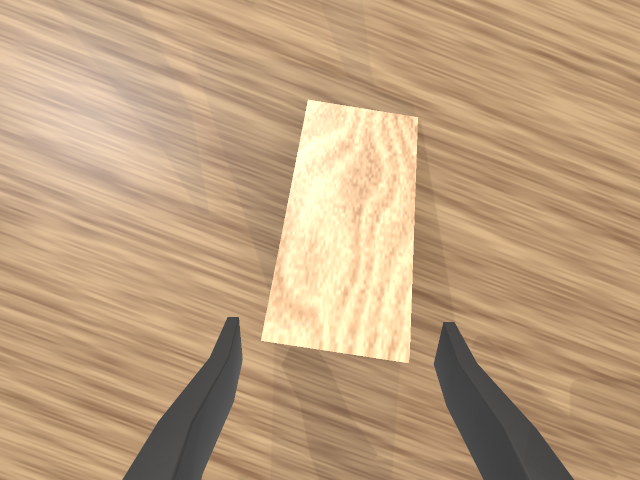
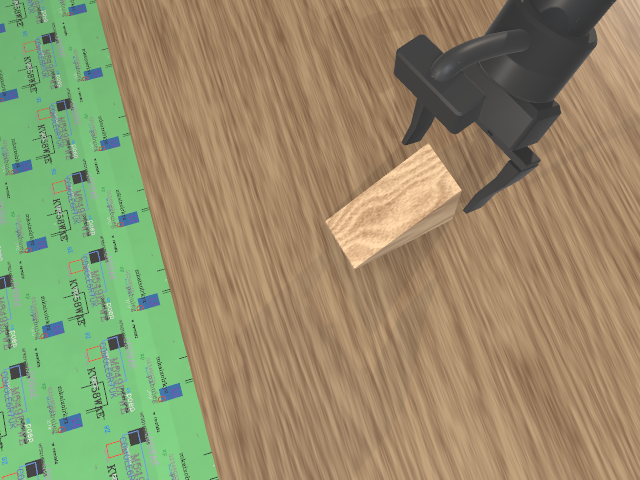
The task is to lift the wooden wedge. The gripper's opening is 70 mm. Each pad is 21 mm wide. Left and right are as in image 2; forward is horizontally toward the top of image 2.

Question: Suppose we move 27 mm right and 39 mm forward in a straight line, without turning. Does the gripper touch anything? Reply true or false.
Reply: false
